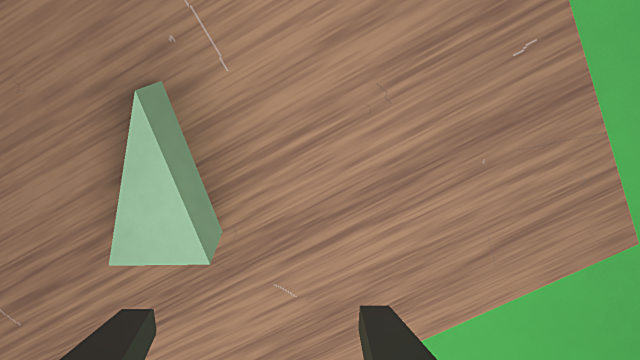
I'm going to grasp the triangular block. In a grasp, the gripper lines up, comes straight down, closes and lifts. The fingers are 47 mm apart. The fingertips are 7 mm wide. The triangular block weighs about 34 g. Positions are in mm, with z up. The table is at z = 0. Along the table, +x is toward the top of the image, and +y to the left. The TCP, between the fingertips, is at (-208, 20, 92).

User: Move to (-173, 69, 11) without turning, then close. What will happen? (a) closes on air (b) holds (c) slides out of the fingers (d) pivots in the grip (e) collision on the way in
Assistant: b
